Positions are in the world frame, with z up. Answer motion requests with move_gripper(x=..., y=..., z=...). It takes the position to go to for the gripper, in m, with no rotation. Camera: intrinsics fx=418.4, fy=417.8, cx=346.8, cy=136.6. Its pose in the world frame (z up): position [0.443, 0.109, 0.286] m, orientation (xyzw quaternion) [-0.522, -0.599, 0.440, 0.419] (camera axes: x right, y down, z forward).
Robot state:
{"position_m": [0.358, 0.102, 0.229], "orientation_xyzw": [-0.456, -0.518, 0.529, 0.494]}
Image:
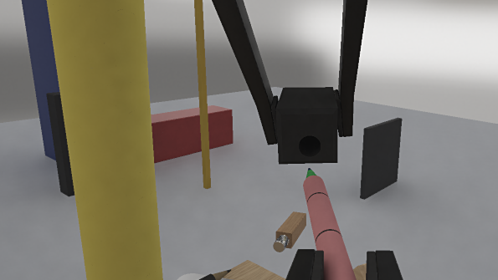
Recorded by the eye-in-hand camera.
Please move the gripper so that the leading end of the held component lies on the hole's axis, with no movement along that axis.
move_gripper(x=0.358, y=0.102, z=0.233)
